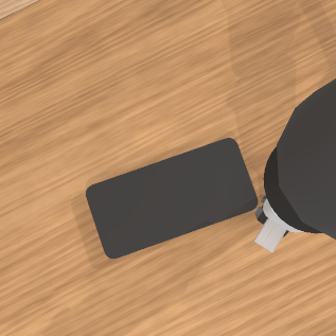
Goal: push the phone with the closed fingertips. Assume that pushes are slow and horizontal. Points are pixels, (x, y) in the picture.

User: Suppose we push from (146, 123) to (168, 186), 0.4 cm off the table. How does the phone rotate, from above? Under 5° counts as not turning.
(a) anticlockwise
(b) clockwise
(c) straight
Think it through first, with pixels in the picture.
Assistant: In the picture, it goes mostly down.
The center of mass is at (171, 197).
The push's line passes through the center of mass.
Pushing down, through the center of mass, slides it with almost no turn.
Answer: c
